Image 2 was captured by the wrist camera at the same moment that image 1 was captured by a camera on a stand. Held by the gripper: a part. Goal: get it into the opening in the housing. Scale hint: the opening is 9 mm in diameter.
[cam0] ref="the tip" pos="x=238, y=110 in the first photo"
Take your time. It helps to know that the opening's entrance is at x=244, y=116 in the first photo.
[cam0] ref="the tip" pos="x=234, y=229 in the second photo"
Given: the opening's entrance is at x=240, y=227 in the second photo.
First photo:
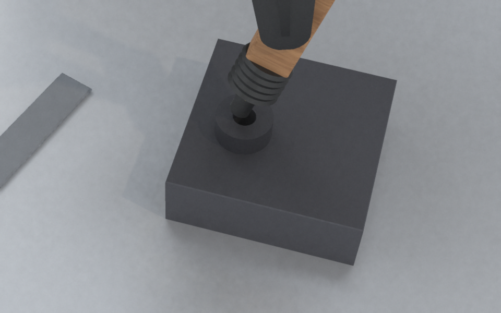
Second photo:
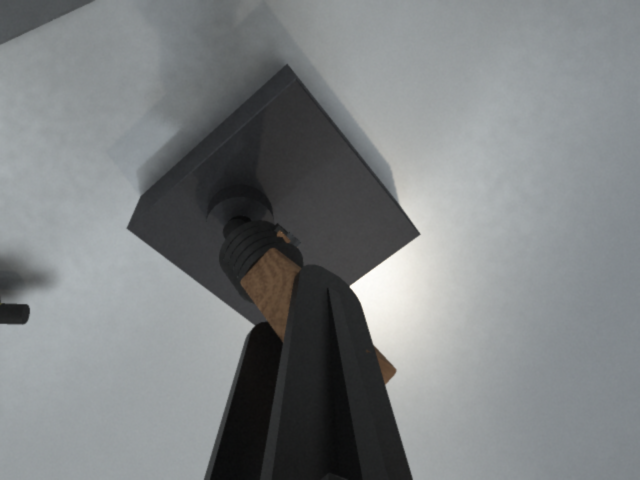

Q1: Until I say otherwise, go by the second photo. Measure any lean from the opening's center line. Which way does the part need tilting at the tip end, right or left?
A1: Right

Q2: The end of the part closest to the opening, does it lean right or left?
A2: It leans left.

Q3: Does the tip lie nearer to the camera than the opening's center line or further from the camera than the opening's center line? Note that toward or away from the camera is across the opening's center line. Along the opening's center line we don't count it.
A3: nearer

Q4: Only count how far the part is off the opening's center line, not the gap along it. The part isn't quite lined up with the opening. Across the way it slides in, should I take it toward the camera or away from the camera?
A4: away

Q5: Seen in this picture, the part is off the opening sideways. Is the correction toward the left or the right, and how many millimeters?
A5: Toward the right, 2 mm

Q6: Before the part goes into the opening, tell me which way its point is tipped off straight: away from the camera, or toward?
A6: Toward
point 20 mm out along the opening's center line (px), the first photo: x=247, y=82
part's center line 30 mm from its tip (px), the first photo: x=272, y=53
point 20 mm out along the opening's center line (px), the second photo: x=241, y=261
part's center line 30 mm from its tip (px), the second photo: x=278, y=282
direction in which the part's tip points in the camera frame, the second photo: [-0.54, -0.50, 0.68]
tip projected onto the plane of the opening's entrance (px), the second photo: x=234, y=224
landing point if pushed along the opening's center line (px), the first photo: x=238, y=115

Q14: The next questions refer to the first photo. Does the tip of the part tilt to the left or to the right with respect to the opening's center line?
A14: left

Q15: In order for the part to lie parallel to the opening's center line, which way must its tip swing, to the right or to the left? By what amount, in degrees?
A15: right, 20°

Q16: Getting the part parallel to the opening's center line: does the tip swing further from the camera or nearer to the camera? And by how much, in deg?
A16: further, 12°

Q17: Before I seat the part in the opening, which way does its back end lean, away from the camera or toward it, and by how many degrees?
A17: Away from the camera, by 12 degrees.
